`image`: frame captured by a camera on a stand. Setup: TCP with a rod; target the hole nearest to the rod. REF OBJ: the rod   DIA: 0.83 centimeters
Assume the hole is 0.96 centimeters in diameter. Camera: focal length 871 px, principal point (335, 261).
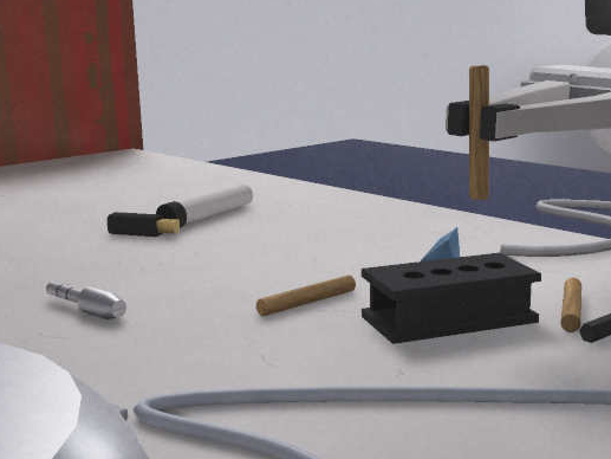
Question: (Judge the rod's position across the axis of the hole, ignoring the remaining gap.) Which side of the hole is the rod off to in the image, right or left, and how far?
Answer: Right, 4 mm
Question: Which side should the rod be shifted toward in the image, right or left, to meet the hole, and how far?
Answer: Left, 4 mm
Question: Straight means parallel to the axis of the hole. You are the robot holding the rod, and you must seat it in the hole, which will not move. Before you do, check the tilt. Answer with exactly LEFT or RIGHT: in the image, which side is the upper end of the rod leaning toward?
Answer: LEFT
